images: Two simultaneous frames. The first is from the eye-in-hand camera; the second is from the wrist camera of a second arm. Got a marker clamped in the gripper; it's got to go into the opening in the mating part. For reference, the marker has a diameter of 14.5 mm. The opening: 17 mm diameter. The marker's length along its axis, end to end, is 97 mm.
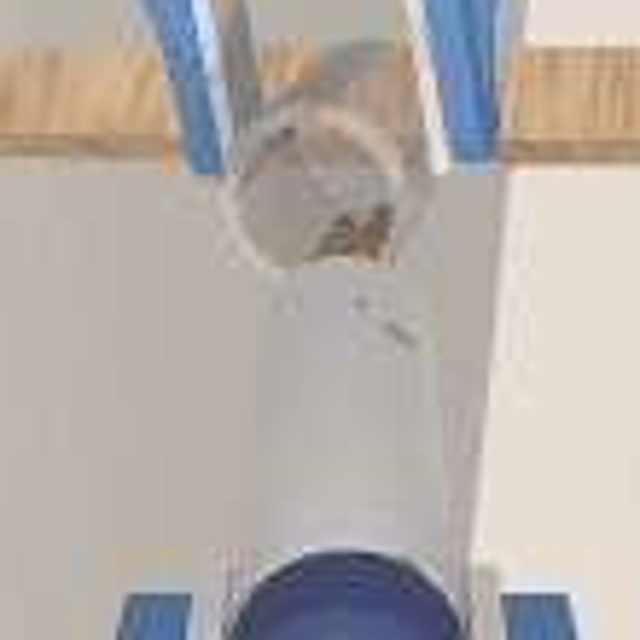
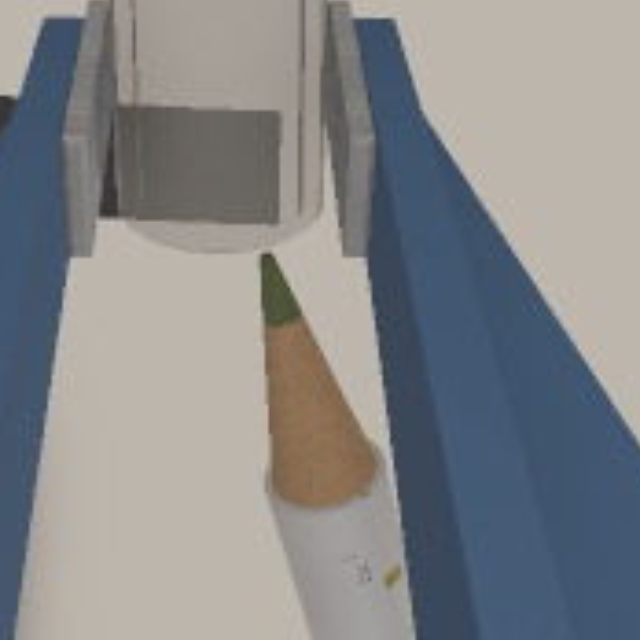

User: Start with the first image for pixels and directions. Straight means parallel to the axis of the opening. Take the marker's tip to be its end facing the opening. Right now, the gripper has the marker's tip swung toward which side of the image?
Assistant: Left
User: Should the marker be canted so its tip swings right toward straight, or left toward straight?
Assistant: Right
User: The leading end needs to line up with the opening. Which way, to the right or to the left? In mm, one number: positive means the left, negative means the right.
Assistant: 4.7
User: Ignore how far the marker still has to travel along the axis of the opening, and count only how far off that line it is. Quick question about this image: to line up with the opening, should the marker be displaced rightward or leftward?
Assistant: It should be displaced leftward.
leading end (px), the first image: (344, 221)
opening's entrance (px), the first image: (314, 201)
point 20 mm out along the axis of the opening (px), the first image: (266, 261)
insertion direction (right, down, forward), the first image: [0.21, -0.28, 0.94]
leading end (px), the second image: (266, 255)
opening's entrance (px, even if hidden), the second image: (220, 203)
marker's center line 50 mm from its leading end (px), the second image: (350, 568)
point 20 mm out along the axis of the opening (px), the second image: (222, 359)
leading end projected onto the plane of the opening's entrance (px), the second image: (266, 201)
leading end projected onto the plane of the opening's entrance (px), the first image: (358, 202)
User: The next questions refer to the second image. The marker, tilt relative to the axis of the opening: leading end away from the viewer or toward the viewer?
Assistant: toward
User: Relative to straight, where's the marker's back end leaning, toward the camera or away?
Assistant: It's leaning away from the camera.
